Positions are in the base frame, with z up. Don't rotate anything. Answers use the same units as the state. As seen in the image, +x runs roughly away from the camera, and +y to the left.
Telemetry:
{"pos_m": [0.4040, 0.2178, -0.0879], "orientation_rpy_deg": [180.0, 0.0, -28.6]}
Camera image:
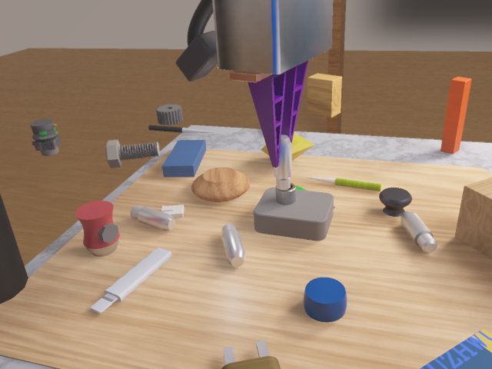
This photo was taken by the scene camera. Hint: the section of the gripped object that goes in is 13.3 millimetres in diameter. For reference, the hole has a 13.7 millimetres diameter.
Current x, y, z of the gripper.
[0.4040, 0.2178, -0.0879]
